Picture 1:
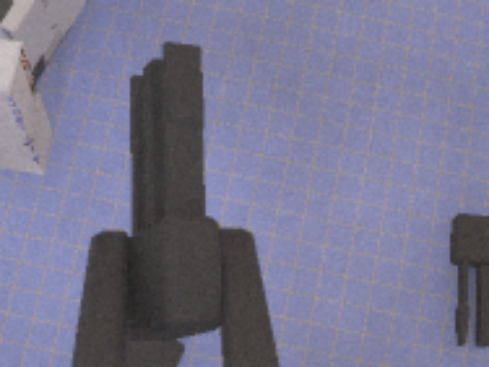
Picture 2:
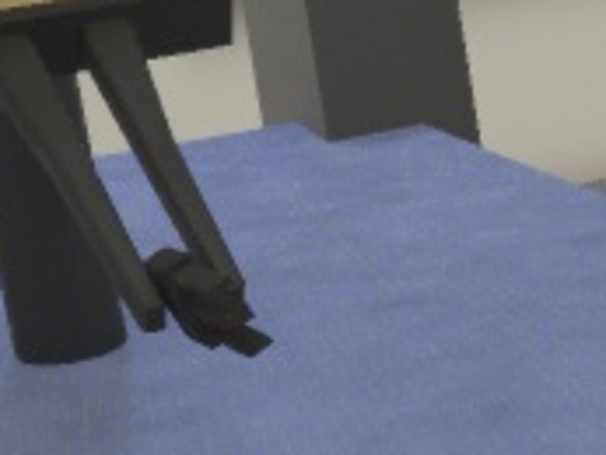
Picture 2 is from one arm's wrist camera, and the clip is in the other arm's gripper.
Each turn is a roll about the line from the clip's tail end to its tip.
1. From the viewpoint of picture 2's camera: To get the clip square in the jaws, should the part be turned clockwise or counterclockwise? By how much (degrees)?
Clockwise, 21.7 deg

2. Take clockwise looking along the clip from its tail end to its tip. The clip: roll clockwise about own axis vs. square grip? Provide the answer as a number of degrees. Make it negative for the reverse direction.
21.7
